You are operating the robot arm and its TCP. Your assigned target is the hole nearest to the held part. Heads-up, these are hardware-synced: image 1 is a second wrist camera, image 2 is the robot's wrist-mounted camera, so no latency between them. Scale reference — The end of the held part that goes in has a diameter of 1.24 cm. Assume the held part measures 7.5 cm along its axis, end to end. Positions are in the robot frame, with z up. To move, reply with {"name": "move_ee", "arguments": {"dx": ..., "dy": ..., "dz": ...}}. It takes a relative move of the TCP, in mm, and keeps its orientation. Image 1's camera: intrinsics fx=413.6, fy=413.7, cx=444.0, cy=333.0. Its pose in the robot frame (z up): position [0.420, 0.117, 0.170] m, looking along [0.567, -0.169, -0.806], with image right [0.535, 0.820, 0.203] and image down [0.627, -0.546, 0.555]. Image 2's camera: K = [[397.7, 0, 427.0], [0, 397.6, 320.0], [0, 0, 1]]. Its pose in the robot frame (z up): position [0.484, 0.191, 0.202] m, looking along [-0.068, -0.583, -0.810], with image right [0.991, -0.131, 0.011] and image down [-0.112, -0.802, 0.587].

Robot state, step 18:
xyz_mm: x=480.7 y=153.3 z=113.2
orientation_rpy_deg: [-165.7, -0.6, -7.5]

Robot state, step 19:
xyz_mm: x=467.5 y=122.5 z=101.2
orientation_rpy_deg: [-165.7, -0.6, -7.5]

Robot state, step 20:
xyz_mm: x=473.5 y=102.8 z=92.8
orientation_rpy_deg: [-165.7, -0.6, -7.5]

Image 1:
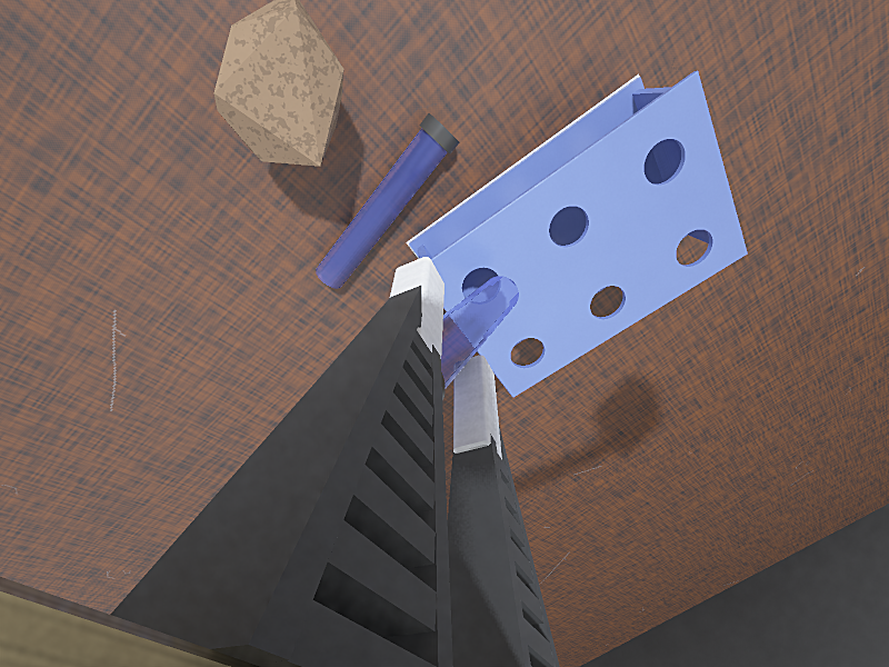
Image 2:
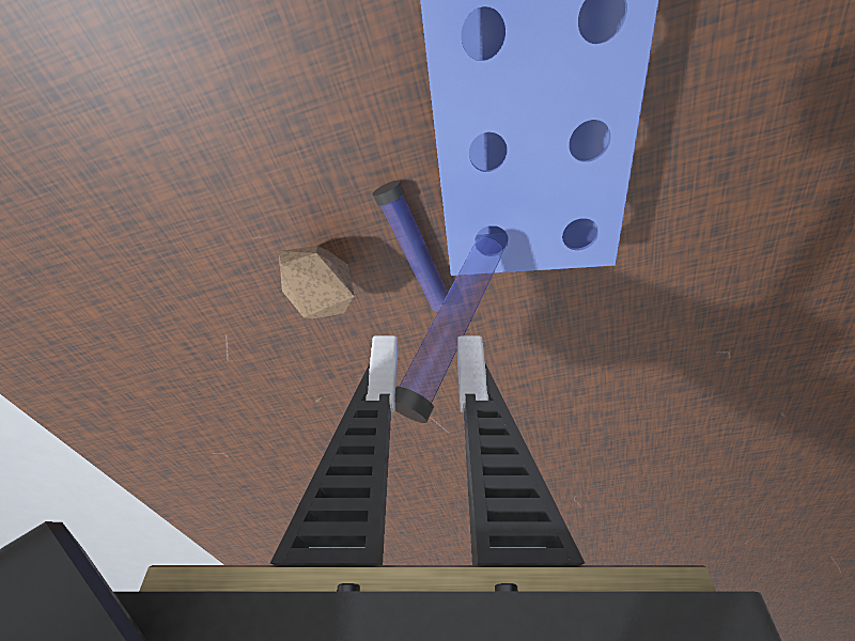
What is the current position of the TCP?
x=473.5 y=102.8 z=92.8
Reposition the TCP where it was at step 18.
{"name": "move_ee", "arguments": {"dx": 7.2, "dy": 50.5, "dz": 20.4}}
